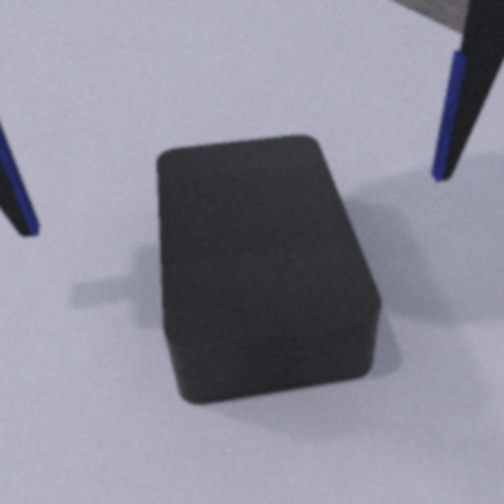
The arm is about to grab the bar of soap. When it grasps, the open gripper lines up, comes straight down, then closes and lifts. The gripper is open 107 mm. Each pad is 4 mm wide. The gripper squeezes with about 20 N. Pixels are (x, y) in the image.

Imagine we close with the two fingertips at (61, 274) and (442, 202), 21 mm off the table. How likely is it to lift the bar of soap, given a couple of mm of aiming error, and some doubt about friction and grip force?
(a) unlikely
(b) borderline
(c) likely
c
